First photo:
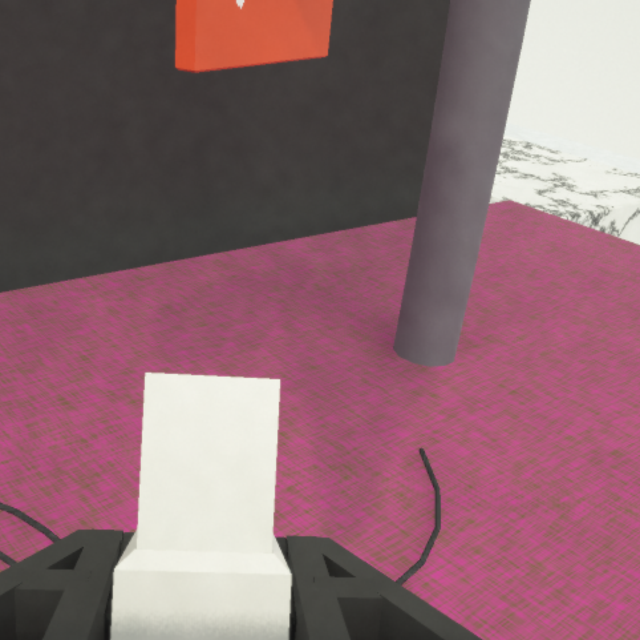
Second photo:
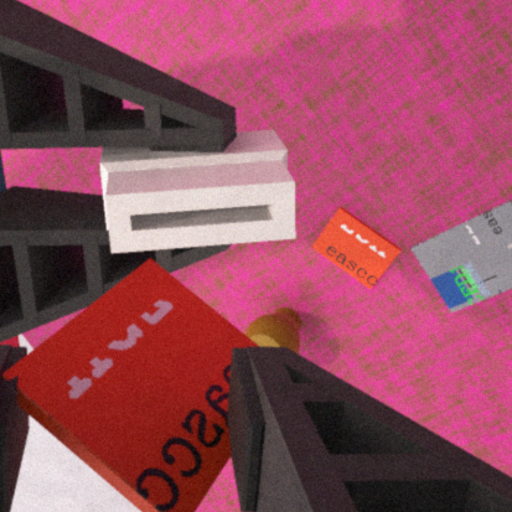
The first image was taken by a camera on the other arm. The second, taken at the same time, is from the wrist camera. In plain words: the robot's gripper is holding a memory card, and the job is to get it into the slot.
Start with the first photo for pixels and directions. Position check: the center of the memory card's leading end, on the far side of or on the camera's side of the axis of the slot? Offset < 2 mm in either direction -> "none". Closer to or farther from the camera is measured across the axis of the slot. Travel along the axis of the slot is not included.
none
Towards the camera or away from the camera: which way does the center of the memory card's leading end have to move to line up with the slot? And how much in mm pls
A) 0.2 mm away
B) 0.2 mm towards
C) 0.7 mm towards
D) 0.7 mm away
D
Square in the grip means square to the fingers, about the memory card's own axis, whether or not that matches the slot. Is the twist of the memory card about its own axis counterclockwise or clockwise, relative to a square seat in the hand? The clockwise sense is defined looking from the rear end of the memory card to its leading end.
Clockwise
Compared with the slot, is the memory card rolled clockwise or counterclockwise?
Clockwise
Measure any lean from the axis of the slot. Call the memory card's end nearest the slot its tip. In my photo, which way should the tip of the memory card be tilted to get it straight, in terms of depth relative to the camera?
Toward the camera
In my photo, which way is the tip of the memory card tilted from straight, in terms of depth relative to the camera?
Away from the camera
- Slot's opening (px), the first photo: (213, 380)
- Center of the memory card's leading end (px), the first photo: (259, 62)
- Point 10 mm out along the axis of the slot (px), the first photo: (218, 278)
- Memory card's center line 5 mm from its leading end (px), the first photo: (263, 6)
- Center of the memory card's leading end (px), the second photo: (215, 317)
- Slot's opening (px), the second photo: (202, 217)
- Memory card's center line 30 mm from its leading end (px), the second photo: (96, 445)
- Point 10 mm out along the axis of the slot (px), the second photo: (207, 238)
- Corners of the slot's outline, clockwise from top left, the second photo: (130, 215), (273, 204), (273, 219), (131, 231)
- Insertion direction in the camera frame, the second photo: [-0.10, -0.35, 0.93]
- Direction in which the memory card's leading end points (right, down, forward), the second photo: [0.40, -0.34, 0.85]
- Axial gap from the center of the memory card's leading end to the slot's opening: 31.3 mm
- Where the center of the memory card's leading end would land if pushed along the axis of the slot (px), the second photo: (198, 234)
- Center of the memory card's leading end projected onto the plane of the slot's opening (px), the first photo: (244, 381)
